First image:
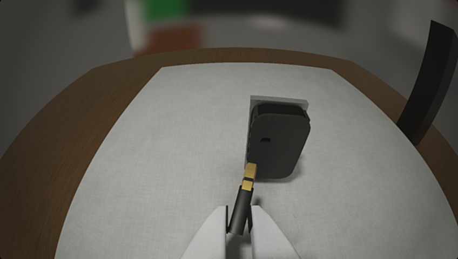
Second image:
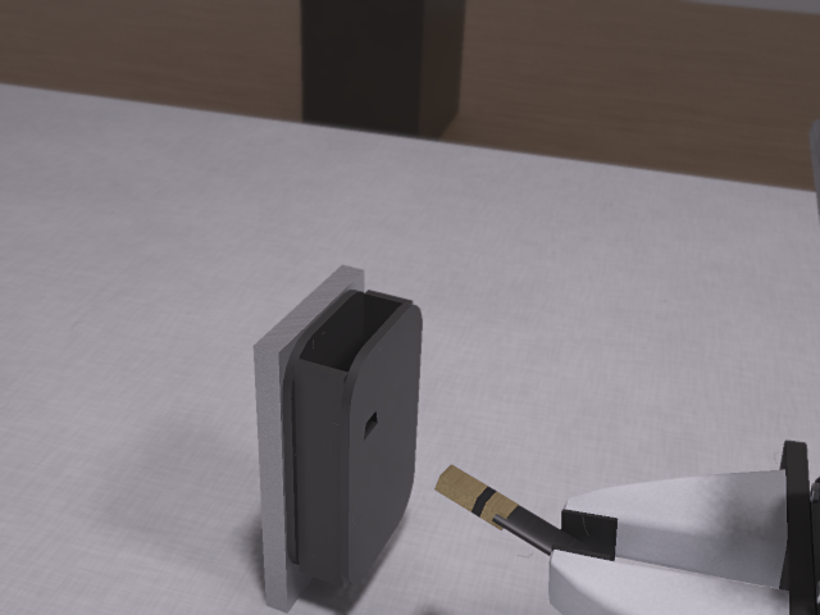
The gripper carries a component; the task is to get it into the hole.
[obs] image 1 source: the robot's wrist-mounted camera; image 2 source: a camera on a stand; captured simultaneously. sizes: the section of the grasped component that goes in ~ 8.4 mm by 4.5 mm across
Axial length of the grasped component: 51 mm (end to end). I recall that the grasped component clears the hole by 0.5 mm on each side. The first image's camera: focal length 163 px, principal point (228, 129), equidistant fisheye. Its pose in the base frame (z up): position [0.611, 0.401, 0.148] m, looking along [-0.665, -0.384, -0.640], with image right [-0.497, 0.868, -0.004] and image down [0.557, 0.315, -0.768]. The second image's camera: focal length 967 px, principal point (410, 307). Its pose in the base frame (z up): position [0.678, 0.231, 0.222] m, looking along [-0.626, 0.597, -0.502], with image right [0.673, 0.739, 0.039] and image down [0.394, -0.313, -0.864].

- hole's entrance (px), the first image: (265, 140)
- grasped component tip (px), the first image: (251, 164)
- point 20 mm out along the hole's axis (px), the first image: (267, 158)
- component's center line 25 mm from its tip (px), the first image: (244, 196)
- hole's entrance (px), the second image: (370, 424)
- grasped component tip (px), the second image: (443, 475)
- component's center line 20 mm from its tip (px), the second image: (507, 514)
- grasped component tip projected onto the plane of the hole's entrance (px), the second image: (352, 447)
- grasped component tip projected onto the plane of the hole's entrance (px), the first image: (251, 139)
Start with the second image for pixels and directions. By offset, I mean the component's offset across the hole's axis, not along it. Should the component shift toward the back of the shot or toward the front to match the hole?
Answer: Toward the back
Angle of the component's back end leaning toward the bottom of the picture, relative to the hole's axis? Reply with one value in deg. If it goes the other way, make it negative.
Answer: 13.4
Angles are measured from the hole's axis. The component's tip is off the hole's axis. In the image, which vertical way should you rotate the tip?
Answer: Down
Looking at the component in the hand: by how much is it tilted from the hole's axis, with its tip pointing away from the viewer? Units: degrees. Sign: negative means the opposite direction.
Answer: 1.6
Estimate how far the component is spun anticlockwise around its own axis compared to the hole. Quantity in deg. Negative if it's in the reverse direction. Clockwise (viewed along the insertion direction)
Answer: -1.1
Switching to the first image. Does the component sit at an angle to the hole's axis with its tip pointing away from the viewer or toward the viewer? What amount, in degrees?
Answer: 7.6° toward
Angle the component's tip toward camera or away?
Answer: away
